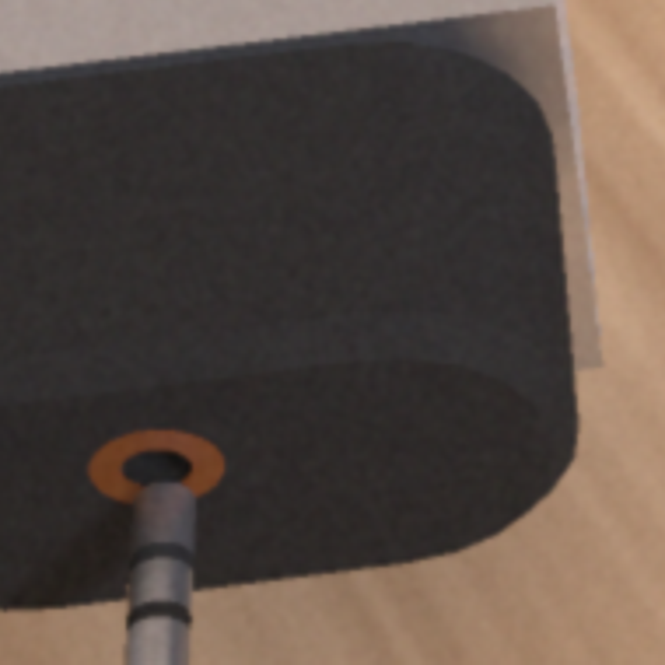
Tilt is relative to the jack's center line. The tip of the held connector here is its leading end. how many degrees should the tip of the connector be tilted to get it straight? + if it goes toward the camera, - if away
+3°
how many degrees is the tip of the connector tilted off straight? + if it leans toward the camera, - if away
-3°
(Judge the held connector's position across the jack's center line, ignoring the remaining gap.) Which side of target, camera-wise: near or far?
Far.
